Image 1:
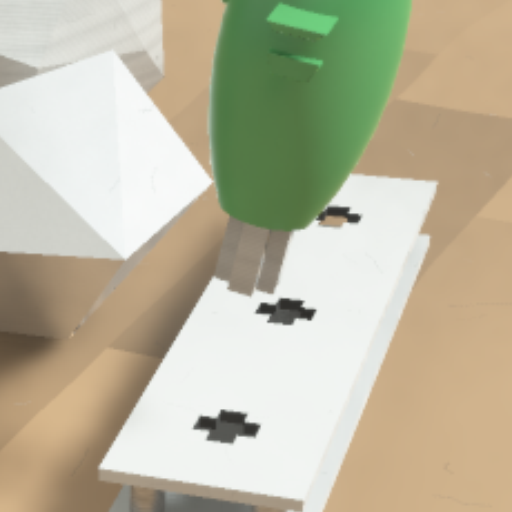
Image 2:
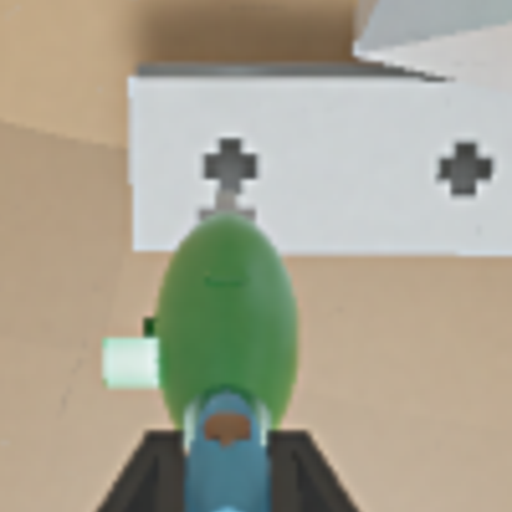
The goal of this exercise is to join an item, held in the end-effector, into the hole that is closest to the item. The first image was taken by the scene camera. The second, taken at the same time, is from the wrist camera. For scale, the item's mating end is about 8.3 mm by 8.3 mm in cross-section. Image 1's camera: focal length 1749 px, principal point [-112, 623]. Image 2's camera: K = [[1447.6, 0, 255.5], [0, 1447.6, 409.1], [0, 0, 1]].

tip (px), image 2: [226, 217]
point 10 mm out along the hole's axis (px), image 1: [230, 363]
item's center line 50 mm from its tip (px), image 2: [227, 414]
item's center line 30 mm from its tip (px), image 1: [304, 62]
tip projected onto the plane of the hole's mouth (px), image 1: [237, 428]
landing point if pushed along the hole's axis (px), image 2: [230, 176]
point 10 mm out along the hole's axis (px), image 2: [229, 183]
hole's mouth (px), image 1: [226, 426]
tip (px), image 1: [246, 281]
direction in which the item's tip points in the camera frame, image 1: [-0.11, 0.77, 0.62]
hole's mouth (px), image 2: [230, 166]
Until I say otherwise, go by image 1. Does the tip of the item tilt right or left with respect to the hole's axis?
left
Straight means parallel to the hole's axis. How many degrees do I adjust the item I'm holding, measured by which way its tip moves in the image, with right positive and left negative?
10°
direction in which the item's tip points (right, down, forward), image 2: [-0.02, -0.57, 0.82]
